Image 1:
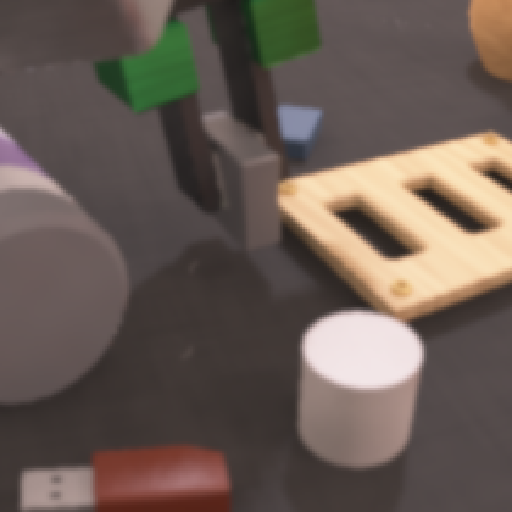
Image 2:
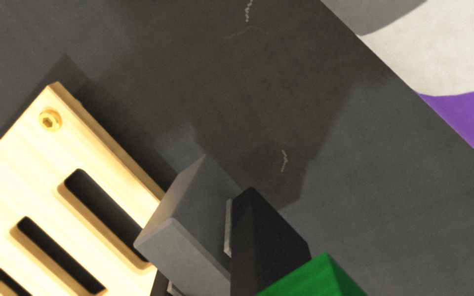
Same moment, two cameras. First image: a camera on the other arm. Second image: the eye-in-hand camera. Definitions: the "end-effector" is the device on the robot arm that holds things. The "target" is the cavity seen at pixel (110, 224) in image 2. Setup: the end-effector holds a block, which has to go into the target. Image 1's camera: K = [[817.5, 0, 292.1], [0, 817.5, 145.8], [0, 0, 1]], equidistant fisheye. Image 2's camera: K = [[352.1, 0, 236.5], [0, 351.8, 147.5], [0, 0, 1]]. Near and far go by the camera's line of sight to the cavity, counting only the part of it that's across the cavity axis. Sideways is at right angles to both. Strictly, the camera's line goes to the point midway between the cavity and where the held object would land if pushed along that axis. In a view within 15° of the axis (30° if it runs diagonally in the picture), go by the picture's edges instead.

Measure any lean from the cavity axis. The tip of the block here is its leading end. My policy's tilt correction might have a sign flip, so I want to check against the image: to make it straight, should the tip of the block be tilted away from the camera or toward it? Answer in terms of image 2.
The tip should be tilted toward the camera.

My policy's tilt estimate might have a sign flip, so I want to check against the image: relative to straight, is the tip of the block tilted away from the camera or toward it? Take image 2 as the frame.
The tip is tilted away from the camera.

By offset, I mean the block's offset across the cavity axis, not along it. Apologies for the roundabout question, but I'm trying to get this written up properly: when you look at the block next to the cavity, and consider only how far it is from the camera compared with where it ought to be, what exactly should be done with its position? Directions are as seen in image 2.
Move it farther from the camera

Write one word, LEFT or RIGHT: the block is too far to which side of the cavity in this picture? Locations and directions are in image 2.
RIGHT

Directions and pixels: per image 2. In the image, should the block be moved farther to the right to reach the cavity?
No

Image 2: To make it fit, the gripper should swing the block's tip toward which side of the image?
Right
